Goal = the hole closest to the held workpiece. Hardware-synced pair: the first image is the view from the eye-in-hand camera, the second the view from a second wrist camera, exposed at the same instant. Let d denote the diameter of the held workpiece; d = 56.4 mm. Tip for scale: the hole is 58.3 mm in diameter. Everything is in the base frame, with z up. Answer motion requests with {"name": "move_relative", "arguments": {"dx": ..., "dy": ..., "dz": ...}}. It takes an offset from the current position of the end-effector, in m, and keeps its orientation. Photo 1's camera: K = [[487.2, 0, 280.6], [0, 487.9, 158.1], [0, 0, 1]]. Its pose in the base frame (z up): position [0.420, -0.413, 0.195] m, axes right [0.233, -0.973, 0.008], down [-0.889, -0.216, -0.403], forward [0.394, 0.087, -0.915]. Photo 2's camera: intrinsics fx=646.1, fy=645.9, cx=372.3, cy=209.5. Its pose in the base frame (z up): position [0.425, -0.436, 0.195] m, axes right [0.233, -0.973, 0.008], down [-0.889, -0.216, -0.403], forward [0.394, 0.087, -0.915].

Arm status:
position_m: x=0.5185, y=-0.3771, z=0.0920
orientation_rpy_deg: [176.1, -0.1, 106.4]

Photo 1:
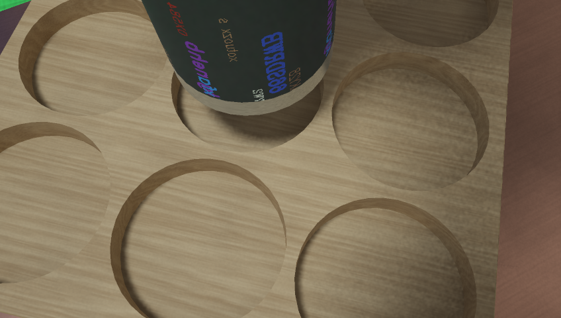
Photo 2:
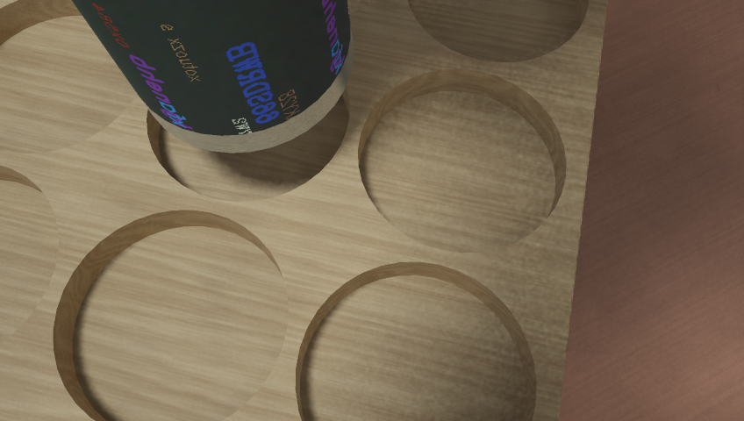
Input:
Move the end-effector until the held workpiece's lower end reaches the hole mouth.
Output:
{"name": "move_relative", "arguments": {"dx": -0.0036, "dy": 0.0019, "dz": -0.0182}}
